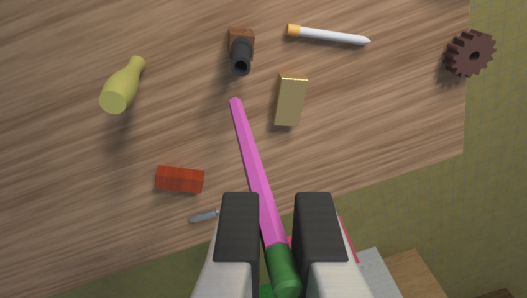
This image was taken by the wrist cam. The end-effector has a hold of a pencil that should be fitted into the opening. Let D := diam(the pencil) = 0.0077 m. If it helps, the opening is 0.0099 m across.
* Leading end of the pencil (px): (233, 97)
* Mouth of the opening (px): (240, 67)
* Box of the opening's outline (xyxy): [234, 60, 247, 73]
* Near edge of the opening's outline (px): (241, 60)
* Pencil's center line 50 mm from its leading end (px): (243, 133)
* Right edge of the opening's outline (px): (247, 67)
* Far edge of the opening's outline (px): (240, 73)
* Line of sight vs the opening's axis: 18°
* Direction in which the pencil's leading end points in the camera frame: [-0.18, -0.49, 0.85]
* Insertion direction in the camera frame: [-0.05, -0.54, 0.84]
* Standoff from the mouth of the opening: 53.0 mm
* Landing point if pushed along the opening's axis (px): (235, 69)
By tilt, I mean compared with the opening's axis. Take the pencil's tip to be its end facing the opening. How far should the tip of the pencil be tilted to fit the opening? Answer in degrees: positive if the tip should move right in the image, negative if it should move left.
+8°
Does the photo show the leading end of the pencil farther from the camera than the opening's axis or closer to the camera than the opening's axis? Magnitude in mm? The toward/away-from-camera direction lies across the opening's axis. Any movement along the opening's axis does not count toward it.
Farther, 2.0 mm
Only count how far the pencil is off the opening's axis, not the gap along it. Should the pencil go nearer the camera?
Yes
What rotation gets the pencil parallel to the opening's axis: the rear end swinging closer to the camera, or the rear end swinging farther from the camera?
Farther
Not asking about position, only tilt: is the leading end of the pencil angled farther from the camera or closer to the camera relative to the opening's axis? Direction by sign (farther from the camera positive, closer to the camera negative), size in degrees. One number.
3
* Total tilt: 8°
